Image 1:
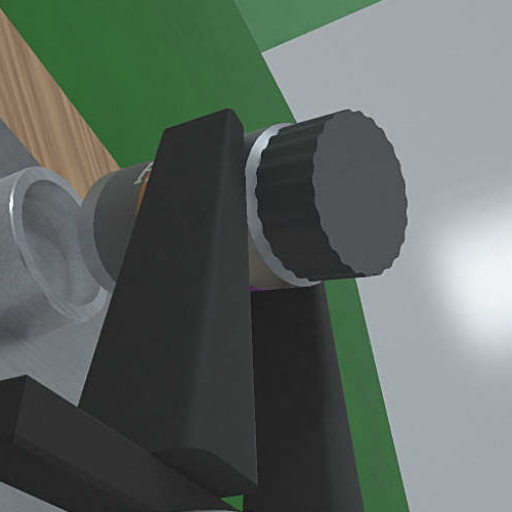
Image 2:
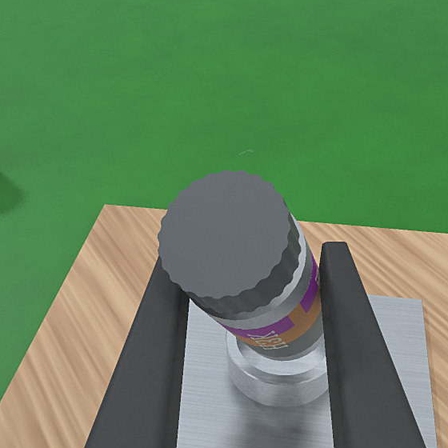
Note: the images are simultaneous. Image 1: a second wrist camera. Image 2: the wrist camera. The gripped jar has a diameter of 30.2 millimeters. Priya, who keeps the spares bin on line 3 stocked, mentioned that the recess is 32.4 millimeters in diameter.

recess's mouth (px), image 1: [64, 241]
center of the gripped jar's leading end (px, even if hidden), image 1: [128, 235]
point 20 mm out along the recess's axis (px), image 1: [136, 214]
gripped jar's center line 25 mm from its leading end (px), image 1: [202, 221]
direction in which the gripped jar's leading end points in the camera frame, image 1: [-0.73, 0.13, 0.67]
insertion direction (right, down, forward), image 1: [-0.91, 0.34, 0.25]
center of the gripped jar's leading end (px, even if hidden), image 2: [285, 314]
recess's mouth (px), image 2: [283, 336]
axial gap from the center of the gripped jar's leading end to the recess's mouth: 18 mm
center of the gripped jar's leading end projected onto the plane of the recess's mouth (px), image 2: [283, 349]
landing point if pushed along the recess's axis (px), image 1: [63, 260]
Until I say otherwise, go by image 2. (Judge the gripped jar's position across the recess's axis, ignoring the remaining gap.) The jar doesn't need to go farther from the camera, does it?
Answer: Yes, it does.
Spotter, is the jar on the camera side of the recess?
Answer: Yes
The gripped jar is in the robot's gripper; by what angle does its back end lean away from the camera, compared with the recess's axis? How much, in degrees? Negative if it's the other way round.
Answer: -26
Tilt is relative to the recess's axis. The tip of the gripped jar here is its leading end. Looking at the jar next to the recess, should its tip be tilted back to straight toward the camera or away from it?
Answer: Its tip should be tilted back toward the camera.
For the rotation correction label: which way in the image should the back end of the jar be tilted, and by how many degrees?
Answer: Right, 13°
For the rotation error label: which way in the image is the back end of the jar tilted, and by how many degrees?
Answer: Left, 13°
